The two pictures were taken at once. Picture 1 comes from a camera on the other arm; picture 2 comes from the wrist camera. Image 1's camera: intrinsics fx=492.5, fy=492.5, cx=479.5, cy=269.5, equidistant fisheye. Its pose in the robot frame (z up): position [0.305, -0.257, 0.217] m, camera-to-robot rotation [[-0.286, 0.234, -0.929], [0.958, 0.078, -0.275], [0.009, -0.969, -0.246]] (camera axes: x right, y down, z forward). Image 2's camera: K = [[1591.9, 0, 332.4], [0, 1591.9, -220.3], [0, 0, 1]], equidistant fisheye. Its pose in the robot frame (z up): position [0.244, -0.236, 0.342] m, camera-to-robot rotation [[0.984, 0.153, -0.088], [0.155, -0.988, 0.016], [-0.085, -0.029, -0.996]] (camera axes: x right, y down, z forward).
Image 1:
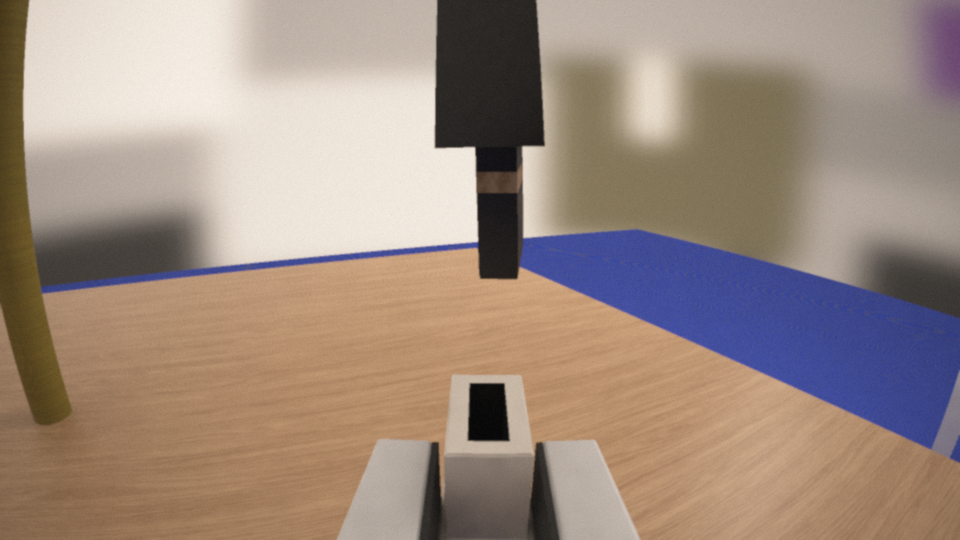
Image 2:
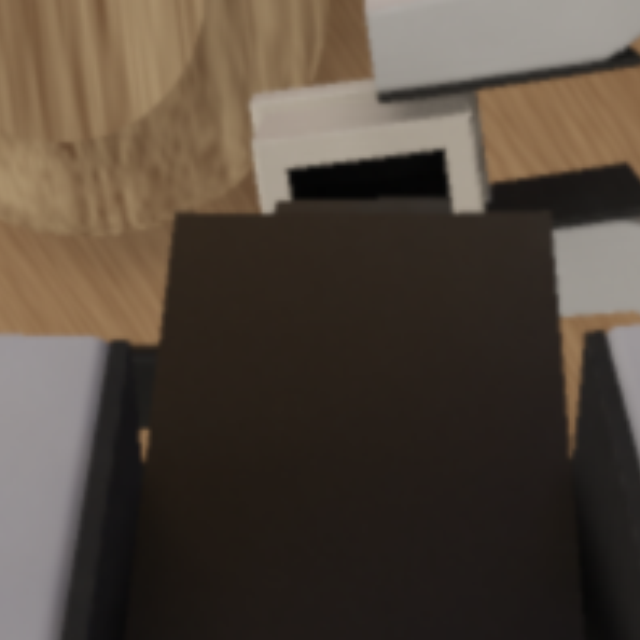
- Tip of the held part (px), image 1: [503, 262]
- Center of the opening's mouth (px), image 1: [487, 409]
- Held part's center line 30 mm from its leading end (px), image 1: [498, 43]
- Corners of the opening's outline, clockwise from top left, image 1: [469, 382], [504, 383], [509, 441], [467, 441]
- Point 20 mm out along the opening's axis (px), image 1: [490, 291]
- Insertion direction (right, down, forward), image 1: [-0.01, 0.95, 0.30]
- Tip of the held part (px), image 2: [364, 224]
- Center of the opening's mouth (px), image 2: [369, 186]
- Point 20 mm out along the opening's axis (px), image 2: [367, 232]
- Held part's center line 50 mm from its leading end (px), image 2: [359, 448]
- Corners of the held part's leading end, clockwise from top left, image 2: [281, 199], [446, 198], [446, 248], [281, 248]
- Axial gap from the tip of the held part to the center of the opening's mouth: 24.4 mm
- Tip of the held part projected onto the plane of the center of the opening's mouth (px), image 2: [367, 169]
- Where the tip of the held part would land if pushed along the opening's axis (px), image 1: [499, 409]

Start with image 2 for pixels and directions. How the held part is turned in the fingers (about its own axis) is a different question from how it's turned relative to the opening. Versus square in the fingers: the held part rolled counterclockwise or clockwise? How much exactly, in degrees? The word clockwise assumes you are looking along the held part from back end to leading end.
0 deg

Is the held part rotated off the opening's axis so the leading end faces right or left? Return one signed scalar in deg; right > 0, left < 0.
-1

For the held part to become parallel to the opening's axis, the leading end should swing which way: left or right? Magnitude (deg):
Right, 1 deg

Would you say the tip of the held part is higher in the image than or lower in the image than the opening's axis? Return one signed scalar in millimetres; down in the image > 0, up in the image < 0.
-1.8

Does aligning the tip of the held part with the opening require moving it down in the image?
Yes

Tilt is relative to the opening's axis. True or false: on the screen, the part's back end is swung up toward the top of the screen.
False

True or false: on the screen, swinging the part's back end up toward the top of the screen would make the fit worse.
False

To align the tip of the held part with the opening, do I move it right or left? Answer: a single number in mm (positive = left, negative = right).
-0.2

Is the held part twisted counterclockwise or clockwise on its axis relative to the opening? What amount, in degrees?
Clockwise, 7 deg

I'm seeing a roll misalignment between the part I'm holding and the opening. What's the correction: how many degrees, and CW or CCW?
7° CCW

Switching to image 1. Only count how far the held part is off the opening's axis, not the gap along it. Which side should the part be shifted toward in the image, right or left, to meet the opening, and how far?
Left, 1.8 mm
